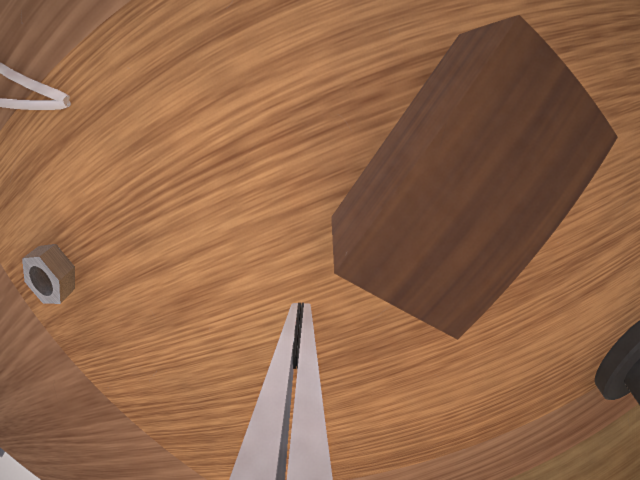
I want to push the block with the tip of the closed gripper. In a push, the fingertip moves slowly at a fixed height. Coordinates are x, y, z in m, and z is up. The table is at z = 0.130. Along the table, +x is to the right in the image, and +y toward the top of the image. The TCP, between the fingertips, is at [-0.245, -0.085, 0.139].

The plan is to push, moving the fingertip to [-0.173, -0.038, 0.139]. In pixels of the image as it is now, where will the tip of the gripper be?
[462, 219]

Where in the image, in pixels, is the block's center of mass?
[468, 177]

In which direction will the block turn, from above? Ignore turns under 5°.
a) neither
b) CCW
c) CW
b
